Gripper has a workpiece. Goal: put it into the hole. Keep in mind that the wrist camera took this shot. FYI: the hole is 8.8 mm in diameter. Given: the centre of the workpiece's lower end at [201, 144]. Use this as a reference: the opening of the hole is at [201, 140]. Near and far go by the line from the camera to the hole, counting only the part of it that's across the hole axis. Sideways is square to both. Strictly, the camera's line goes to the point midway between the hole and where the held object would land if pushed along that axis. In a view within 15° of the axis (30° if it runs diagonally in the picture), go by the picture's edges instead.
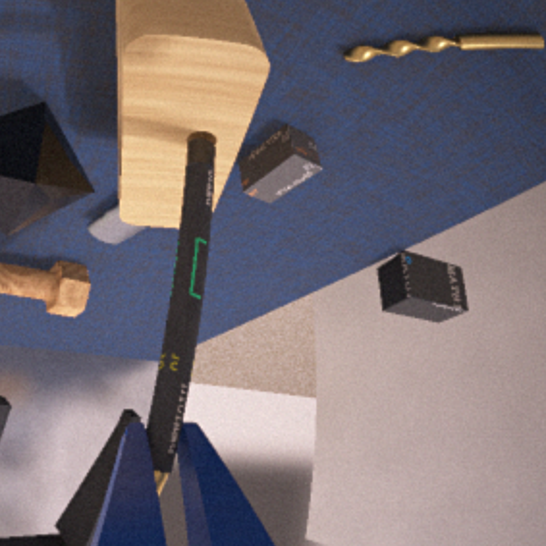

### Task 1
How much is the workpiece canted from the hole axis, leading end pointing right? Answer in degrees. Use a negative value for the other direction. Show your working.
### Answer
Leading end at [201, 144]
50 mm back along its center line: [185, 308]
If it were straight, that would be at [214, 311]
The difference has a component of 29.5 px left
At about 4.06 px/mm, that's 29.5 / 4.06 = 7.3 mm
Its tail end leans asin(7.3 / 50) = 8° that way, so its leading end points right
So: 8

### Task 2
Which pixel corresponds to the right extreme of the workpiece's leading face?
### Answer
[212, 145]

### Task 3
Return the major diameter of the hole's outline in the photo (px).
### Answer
31

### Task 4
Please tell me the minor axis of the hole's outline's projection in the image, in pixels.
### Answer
19

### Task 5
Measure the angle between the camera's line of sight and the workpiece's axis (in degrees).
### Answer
51

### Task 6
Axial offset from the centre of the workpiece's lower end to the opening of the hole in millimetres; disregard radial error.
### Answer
1.5 mm

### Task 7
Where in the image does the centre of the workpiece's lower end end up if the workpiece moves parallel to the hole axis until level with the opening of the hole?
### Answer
[201, 140]

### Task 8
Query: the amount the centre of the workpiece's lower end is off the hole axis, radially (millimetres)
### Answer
0.2
